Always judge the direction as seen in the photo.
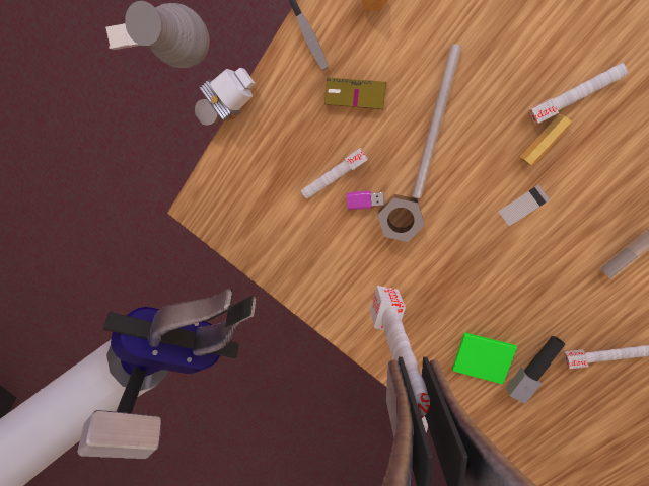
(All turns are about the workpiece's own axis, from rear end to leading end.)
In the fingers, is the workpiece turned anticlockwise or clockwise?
Clockwise
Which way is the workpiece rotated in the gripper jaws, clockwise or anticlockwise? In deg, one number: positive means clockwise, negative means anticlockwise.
13
